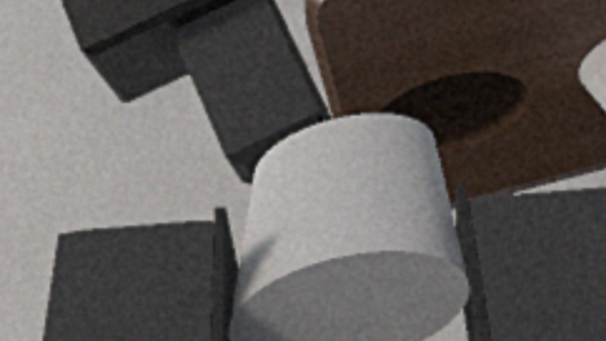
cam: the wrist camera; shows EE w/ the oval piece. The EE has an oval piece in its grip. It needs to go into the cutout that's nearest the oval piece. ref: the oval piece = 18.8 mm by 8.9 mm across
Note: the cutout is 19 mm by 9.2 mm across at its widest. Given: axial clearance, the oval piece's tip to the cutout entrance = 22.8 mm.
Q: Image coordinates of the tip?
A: (343, 160)
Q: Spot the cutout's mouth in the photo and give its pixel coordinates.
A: (451, 113)
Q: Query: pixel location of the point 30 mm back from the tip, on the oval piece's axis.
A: (347, 290)
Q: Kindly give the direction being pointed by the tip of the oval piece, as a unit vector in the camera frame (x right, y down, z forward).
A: [0.03, -0.22, 0.98]
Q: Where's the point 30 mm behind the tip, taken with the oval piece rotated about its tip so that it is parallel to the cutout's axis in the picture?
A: (359, 282)
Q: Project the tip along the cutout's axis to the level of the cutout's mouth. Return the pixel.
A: (335, 98)
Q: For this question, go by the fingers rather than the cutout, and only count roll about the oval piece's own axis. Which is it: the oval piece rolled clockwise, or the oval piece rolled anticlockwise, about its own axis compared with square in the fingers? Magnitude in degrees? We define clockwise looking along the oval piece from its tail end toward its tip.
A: Anticlockwise, 10 degrees
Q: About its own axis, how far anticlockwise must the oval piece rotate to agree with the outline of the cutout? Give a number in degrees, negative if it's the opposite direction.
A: 0
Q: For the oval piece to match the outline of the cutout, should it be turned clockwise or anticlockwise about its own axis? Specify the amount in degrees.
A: 0 degrees
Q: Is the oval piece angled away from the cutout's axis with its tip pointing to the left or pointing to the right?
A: Right
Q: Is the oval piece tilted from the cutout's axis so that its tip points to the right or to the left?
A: Right
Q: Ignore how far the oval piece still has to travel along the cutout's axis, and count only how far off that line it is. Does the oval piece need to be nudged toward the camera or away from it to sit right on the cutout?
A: Away from it
